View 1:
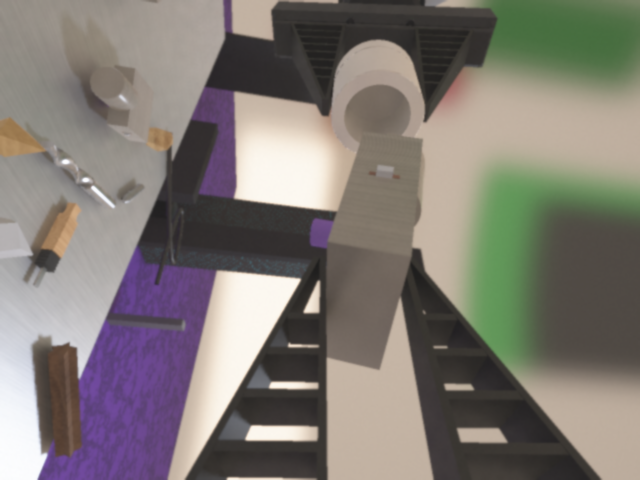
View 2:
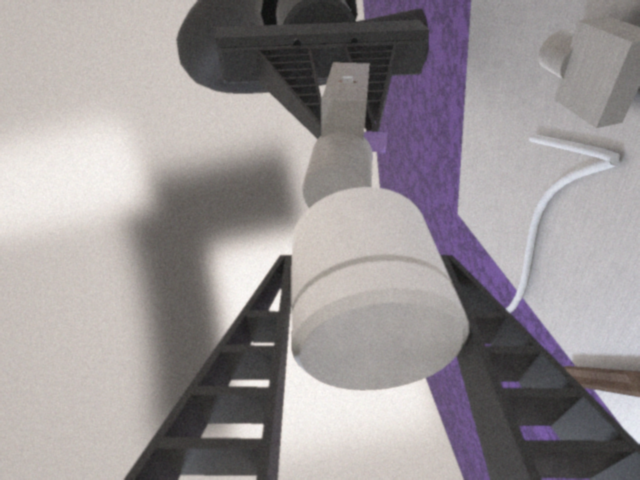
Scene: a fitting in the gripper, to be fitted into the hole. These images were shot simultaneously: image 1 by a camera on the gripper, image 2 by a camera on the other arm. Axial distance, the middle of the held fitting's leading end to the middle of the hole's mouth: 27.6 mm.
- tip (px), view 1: (390, 163)
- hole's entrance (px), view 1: (377, 117)
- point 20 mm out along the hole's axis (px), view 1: (379, 144)
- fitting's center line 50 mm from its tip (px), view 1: (368, 267)
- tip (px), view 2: (336, 195)
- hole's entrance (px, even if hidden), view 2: (358, 242)
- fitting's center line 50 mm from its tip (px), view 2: (346, 130)
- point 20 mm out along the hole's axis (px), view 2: (350, 200)
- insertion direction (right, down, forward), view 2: [0.05, 0.67, -0.74]
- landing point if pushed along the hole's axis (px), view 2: (344, 250)
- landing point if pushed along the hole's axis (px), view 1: (385, 124)
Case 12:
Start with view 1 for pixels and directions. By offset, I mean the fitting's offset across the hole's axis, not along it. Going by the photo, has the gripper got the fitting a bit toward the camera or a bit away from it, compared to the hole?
A bit away from the camera, 4 mm.
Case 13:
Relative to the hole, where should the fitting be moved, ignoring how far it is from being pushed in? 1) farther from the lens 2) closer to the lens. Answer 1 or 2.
2
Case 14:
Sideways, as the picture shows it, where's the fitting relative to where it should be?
Too far right
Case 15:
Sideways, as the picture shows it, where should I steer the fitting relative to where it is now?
Further left
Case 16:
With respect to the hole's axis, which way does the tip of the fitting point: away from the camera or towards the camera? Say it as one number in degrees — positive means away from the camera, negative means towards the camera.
3
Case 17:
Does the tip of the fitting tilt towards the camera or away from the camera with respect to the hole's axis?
away
